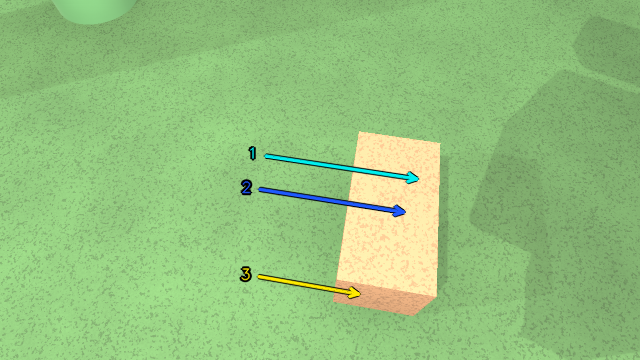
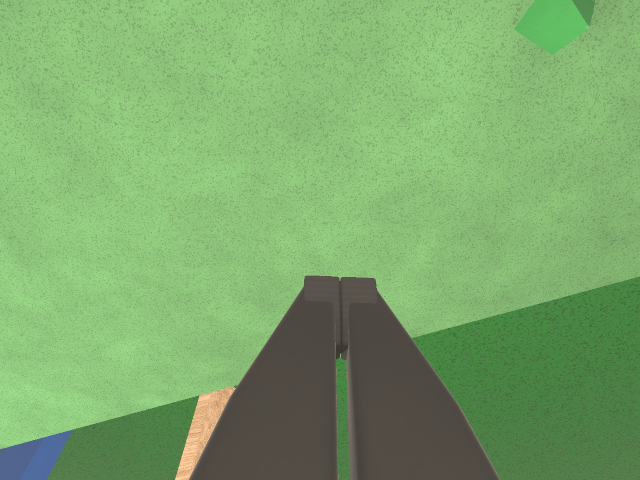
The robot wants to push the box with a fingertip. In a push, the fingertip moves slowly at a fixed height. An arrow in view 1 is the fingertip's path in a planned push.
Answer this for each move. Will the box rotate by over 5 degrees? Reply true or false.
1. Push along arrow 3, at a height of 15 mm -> true
